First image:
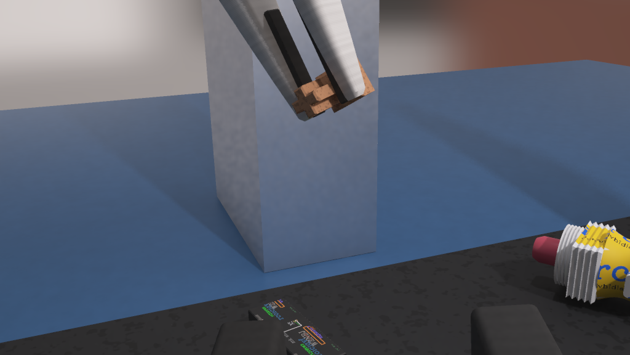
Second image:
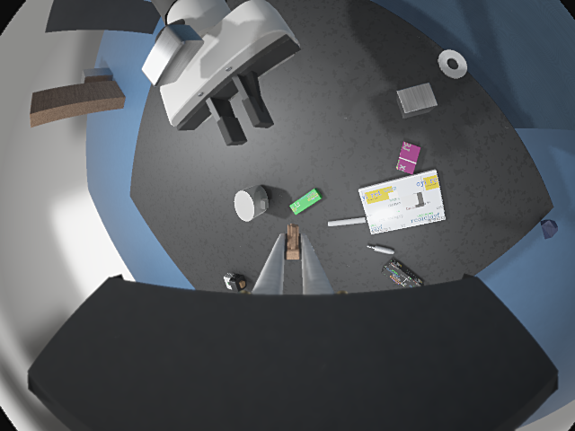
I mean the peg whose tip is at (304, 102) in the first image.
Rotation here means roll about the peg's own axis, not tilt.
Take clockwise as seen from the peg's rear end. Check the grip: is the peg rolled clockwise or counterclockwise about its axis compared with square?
clockwise
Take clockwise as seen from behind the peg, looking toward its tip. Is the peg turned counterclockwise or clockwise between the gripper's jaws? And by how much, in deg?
clockwise, 4°
